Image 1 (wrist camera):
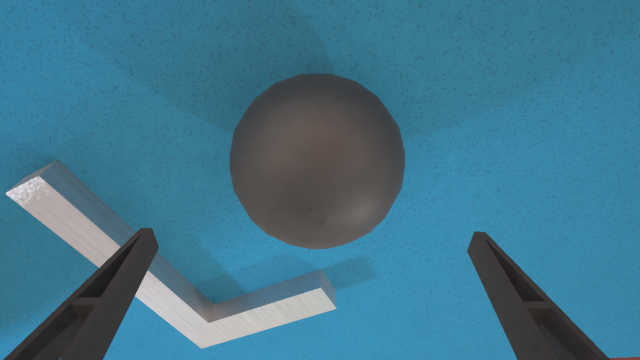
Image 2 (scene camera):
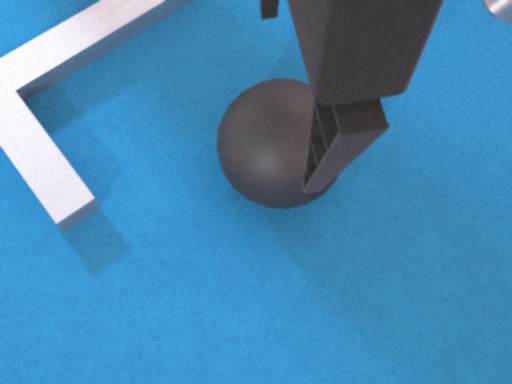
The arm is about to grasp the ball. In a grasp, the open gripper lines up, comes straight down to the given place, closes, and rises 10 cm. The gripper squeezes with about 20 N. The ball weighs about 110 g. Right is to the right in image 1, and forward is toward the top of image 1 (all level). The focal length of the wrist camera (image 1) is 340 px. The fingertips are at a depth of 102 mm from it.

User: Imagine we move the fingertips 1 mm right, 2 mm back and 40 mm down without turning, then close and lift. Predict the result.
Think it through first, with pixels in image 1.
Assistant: Open fingertips: (197, 171) and (434, 175)
Their height above the table: 43 mm
Way in: clear.
The fingers overlap it by 28 mm from their tips.
Width at the pads: 68 mm
Once gripped, the pads press on it about 10° from head-on.
Weight: about 110 g
Center of mass: (317, 162), 1 mm horizontally from the middle of where it's gripped
The pads can hold that.
Answer: It's held firmly, and lifts cleanly.

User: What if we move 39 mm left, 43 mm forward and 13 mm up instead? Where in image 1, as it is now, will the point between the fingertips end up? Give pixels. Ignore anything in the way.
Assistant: (115, 127)
